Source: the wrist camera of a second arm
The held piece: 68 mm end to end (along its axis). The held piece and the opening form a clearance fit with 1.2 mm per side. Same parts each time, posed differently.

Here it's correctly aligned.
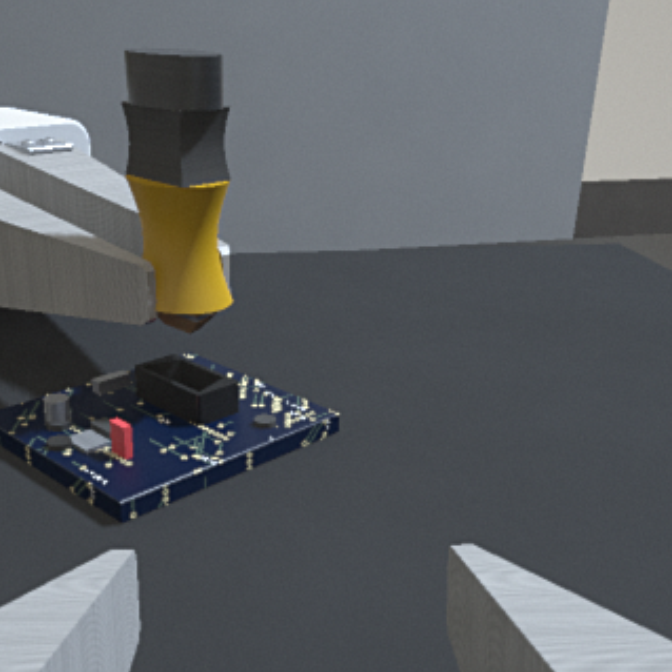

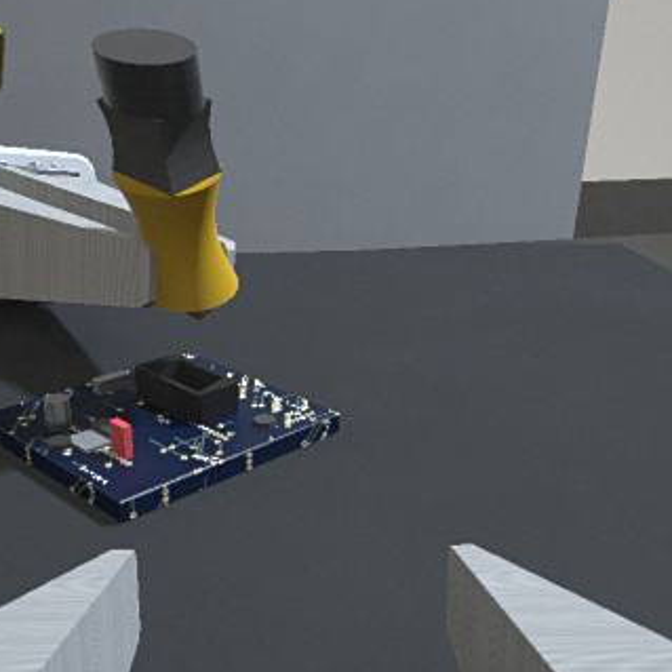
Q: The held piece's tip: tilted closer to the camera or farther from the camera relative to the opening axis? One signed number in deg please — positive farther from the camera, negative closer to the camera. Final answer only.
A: 15
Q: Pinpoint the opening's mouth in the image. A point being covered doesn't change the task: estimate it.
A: [185, 373]

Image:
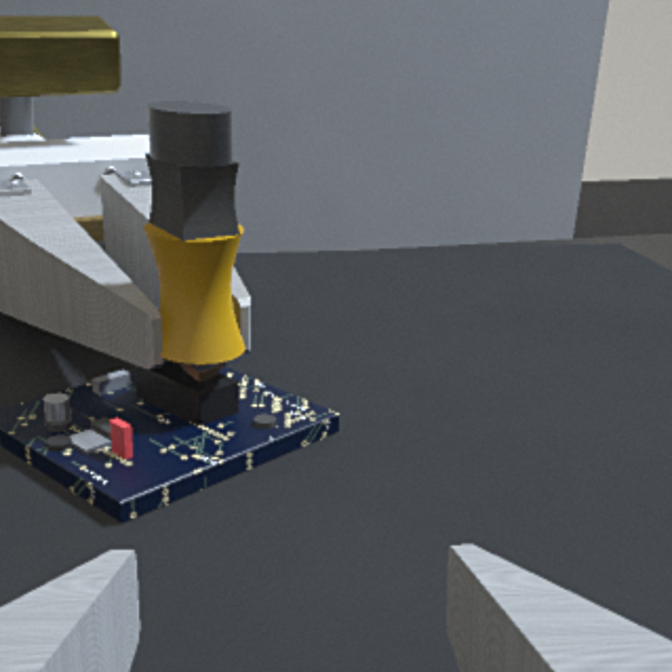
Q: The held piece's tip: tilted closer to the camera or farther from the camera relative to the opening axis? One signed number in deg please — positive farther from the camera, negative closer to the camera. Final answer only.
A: -1
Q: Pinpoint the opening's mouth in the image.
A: [185, 373]

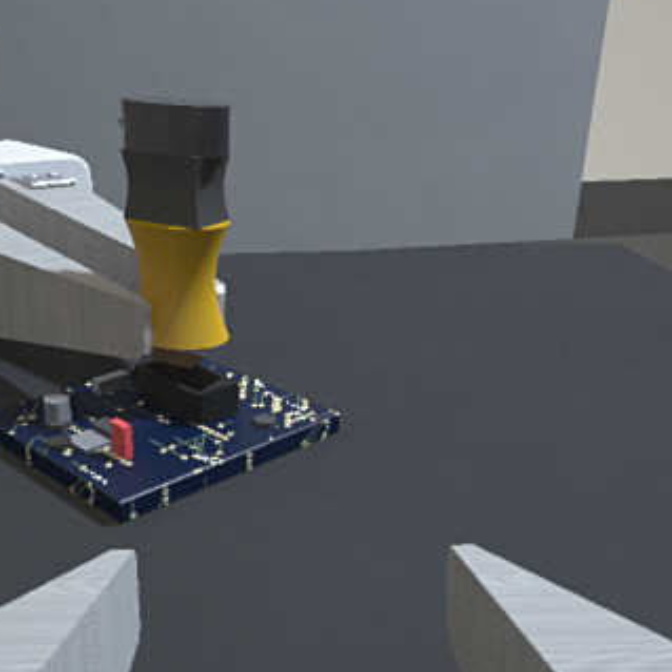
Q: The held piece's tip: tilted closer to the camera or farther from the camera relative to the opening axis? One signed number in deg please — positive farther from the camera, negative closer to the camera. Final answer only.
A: -1
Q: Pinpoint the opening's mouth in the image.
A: [185, 373]
